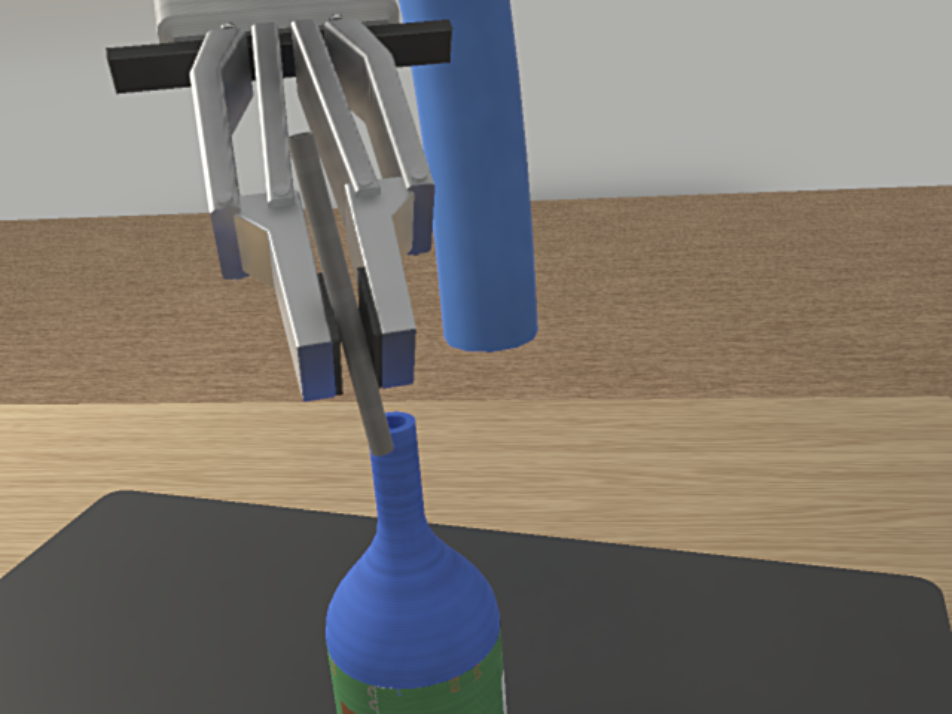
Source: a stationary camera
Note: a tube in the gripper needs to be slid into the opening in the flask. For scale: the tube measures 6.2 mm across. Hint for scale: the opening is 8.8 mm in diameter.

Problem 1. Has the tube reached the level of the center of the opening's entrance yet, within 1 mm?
Yes

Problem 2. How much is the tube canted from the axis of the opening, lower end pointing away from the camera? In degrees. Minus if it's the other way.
+0.5
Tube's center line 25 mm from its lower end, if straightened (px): [372, 362]
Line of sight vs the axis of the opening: 64.4 degrees
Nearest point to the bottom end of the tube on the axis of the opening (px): [390, 420]
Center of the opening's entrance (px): [390, 422]
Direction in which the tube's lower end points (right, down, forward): [0.19, 0.90, 0.40]
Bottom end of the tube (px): [382, 450]
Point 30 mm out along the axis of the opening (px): [379, 322]

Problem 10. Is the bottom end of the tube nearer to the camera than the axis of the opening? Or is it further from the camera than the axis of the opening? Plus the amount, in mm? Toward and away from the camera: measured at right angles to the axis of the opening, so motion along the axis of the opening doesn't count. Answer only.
17.2 mm nearer

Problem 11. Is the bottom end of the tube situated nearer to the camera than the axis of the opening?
Yes
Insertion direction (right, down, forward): [0.07, 0.92, 0.38]
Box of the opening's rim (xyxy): [375, 415, 406, 429]
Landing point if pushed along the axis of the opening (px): [382, 451]
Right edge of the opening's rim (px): [406, 420]

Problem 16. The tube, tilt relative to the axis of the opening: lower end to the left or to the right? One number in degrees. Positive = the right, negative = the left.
+7.1

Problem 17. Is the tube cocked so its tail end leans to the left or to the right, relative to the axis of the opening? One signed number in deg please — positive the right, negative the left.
-7.1
